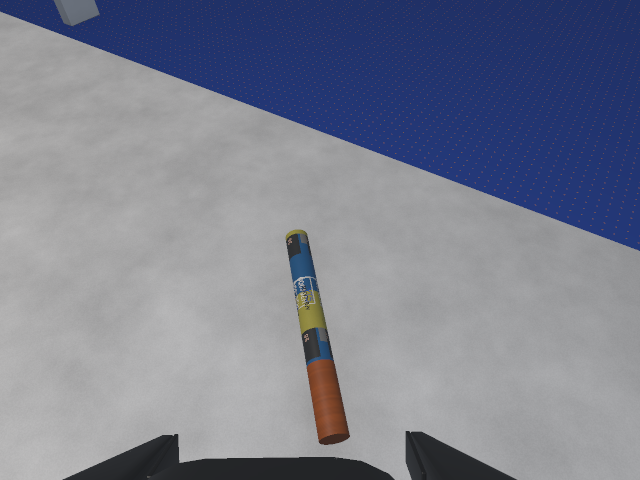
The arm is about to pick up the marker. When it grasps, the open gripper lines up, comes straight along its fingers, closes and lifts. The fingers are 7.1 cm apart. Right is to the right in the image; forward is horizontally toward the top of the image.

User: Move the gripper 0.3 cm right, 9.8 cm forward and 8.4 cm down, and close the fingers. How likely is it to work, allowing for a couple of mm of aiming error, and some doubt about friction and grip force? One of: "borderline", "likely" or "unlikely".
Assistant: likely

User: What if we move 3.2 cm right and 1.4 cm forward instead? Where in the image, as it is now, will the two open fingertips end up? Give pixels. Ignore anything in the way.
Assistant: [282, 404] and [494, 401]

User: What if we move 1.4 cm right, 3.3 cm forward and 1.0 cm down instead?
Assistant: [241, 363] and [427, 360]
